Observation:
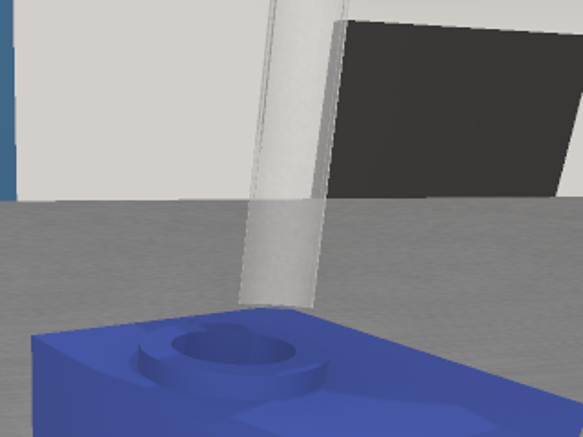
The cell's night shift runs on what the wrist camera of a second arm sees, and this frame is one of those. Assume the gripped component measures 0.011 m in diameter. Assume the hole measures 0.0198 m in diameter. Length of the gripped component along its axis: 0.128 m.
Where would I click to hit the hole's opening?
x=233, y=346
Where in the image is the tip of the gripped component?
x=275, y=306
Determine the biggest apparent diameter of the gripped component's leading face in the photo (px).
74
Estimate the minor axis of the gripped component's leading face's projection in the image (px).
4
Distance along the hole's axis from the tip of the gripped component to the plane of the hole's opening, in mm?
7.6 mm
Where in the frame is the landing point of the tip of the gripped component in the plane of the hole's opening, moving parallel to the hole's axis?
x=269, y=356
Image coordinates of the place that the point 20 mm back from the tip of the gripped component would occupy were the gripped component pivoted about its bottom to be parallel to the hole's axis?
x=292, y=162
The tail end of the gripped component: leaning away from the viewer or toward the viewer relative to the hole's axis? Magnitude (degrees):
16° away
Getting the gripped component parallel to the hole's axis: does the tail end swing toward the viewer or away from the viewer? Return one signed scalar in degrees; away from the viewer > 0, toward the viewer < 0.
-16
